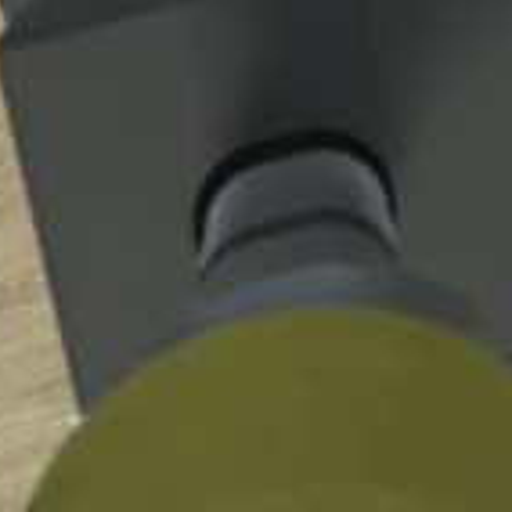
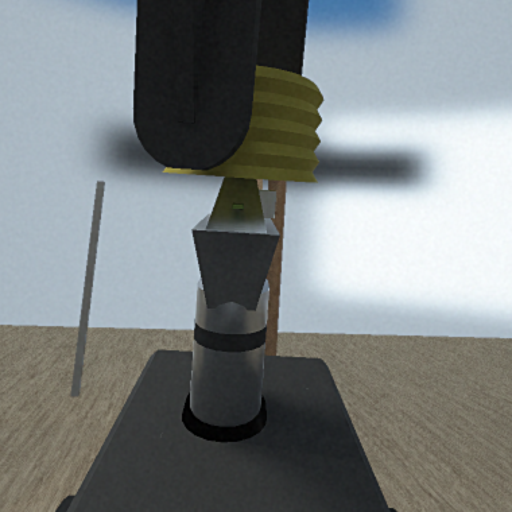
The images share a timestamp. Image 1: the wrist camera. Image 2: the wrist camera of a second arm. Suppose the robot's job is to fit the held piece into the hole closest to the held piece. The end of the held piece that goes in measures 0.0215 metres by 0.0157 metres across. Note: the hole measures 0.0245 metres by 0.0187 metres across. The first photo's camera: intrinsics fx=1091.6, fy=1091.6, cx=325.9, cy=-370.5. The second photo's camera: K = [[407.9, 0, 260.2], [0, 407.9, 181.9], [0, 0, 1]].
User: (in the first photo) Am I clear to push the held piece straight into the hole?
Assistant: Yes. It's lined up and straight, so guide it straight in.
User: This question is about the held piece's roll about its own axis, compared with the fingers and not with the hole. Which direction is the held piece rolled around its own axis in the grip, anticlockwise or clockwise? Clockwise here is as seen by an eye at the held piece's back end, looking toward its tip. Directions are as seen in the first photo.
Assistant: Anticlockwise
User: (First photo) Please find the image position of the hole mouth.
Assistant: (294, 214)
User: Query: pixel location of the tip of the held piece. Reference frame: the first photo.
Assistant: (298, 222)
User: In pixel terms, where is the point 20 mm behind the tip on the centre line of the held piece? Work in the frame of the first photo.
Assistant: (298, 319)
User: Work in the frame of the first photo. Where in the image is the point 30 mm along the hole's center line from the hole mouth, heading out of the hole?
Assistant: (294, 368)
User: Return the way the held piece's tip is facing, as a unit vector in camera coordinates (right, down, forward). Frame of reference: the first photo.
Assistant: [-0.03, 0.07, 1.00]
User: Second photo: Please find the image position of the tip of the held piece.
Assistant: (225, 399)
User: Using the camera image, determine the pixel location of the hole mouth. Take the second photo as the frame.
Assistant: (225, 407)
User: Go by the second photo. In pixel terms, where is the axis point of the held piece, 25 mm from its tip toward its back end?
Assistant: (233, 289)
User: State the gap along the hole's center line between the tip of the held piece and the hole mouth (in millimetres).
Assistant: 2.2
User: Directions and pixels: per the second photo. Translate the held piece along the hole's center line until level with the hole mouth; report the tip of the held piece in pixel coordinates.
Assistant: (225, 408)
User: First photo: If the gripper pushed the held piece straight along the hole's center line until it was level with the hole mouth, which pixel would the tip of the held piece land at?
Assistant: (297, 214)
